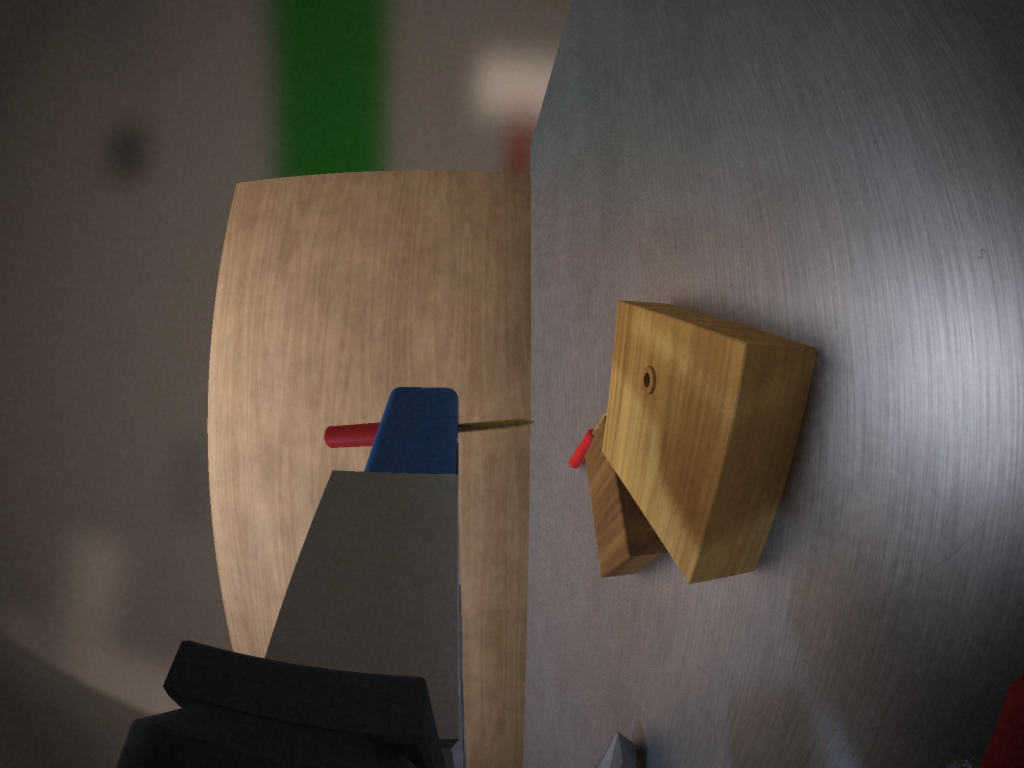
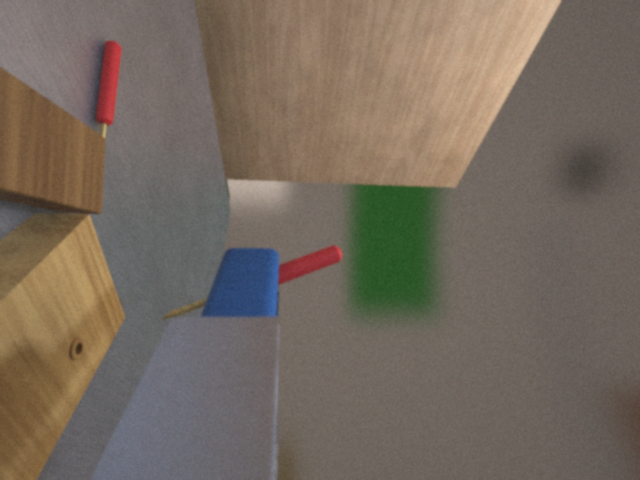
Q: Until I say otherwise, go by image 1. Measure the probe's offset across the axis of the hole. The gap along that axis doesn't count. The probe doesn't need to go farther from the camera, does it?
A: No, it doesn't.

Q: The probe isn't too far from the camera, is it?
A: Yes, it is.

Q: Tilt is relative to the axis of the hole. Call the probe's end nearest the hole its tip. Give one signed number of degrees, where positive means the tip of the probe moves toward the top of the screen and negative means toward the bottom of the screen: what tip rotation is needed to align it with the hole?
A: -6.3

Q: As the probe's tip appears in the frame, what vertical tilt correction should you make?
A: Tip tilted down

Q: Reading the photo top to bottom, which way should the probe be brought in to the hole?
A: Toward the top

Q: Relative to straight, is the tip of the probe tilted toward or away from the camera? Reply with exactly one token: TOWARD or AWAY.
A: TOWARD
